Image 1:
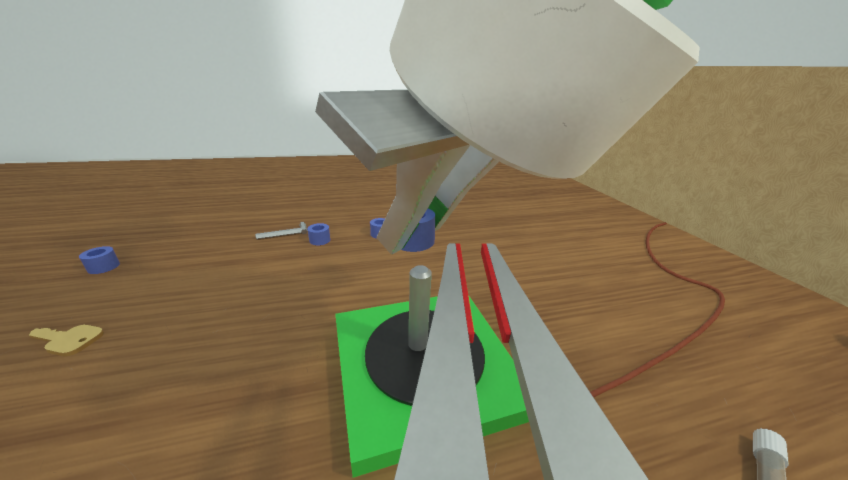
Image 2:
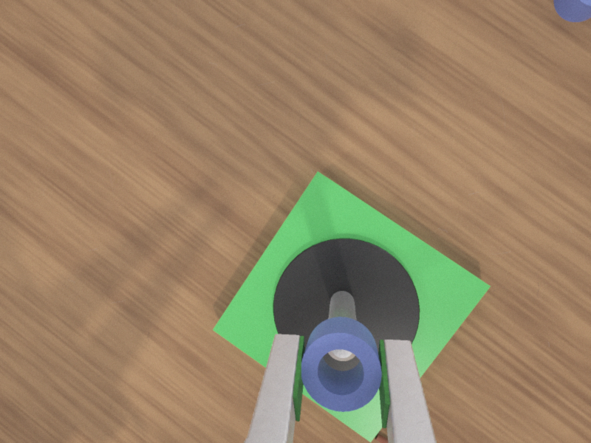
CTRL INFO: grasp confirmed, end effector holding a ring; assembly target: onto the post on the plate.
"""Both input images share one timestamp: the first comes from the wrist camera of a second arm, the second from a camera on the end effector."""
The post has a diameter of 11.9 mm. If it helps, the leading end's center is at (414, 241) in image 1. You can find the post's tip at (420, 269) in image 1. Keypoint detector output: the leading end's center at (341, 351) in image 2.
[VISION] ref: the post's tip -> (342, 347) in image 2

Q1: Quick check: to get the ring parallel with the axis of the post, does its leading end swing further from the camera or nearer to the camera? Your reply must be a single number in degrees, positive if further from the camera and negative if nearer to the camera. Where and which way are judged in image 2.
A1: -2
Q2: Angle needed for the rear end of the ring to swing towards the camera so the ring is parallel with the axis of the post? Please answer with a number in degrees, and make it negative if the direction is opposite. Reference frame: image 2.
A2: -2
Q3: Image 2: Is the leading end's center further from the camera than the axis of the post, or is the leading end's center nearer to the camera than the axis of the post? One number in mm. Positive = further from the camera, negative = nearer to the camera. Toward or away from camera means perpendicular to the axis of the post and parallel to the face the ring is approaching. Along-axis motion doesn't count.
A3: -5.0
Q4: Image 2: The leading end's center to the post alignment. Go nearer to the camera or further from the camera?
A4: Further
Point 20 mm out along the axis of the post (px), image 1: (422, 236)
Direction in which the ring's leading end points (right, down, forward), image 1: [0.00, 0.89, 0.46]
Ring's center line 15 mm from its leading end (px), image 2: (340, 371)
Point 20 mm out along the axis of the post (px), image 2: (342, 374)
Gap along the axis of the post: 15.0 mm
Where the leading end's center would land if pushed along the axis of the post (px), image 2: (341, 333)
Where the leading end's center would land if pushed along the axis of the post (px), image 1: (413, 266)
